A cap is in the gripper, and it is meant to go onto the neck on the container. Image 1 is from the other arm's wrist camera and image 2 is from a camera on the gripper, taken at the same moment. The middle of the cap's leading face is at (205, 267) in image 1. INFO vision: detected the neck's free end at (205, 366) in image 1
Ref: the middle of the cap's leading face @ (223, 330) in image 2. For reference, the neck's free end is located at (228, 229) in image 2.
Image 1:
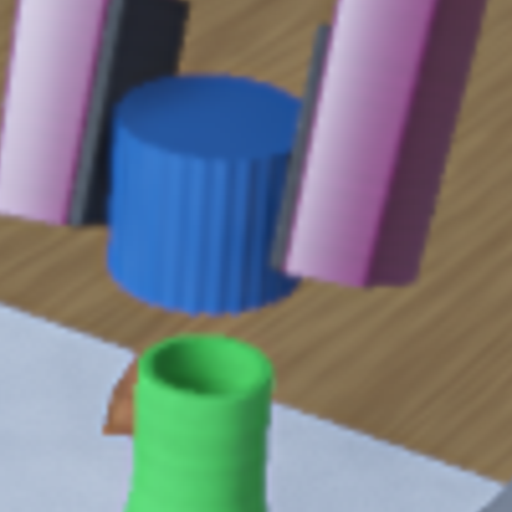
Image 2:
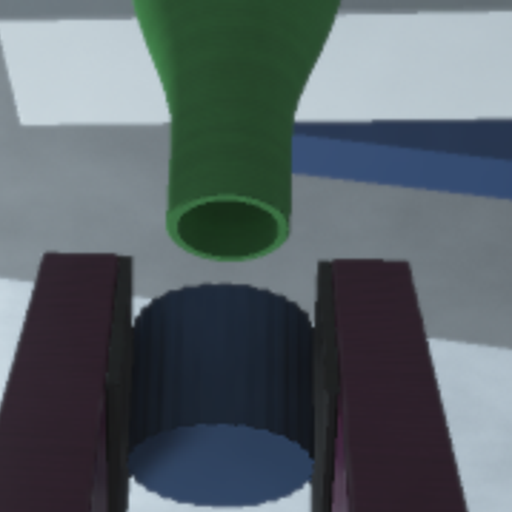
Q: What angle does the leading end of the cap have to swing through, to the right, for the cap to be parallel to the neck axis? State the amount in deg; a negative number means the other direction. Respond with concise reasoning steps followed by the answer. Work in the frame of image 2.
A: Leading end at (223, 330)
10 mm back along its center line: (221, 424)
If it were straight, that would be at (220, 424)
The difference has a component of 1.1 px to the right
At about 10.99 px/mm, that's 1.1 / 10.99 = 0.1 mm
Its rear end leans asin(0.1 / 10) = 1° that way, so its leading end points to the left
=> 1
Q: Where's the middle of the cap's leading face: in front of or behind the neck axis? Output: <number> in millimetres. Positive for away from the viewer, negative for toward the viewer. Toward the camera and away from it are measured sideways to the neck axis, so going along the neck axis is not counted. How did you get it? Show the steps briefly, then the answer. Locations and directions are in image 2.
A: Image 2: leading end at (223, 330), neck at (228, 229)
Image 1: leading end at (205, 267), neck at (205, 366)
Let g be the gap along the axis, d the offset away from image 2's camera, and s the offset to the right in image 2
s ≈ -0.1 mm
In image 2 it looks 9.6 mm out along the axis: 0.83 g + 0.56 d = 9.6
In image 1 it looks 8.5 mm out along the axis: 0.87 g - 0.47 d - 0.15 s = 8.5
Solving: g = 10.6 mm, d = 1.5 mm
=> 1.5
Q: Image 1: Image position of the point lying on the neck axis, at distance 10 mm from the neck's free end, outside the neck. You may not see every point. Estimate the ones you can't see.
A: (211, 266)
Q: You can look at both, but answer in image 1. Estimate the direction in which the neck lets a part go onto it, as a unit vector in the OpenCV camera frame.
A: [-0.04, 0.86, 0.52]
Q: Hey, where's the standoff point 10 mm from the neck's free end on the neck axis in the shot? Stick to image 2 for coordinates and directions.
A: (225, 317)
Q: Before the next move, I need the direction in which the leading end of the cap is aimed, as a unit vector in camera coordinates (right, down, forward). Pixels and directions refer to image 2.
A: [0.05, -0.84, 0.53]
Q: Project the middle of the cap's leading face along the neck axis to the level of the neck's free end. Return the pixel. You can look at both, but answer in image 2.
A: (226, 237)
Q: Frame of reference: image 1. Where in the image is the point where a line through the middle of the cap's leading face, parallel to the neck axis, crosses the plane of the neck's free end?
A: (199, 373)
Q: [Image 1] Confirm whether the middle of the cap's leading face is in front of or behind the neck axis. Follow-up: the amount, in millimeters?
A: In front, 1.4 mm
